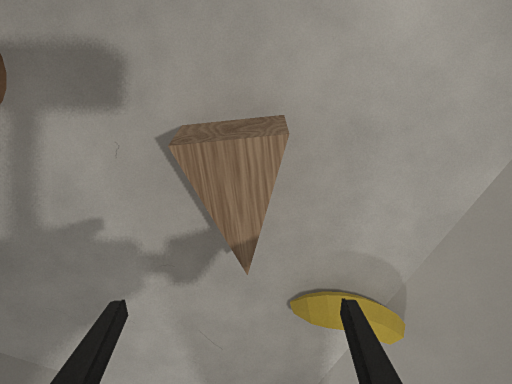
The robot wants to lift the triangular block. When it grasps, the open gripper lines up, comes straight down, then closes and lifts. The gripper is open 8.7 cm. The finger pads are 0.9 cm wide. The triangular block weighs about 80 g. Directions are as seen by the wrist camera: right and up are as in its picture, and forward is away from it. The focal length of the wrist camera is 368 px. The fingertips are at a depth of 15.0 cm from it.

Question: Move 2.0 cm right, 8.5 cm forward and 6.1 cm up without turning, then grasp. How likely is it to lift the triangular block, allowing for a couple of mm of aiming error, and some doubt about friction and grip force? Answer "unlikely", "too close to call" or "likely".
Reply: unlikely

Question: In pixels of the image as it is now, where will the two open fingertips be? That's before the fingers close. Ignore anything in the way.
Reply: (205, 169) and (341, 168)

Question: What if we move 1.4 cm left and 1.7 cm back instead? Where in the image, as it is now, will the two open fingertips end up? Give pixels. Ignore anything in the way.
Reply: (70, 322) and (311, 320)

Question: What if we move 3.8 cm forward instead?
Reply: (152, 283) and (323, 282)

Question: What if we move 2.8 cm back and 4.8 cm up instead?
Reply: (98, 189) and (359, 187)

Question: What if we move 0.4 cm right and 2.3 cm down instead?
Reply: (136, 363) and (350, 362)
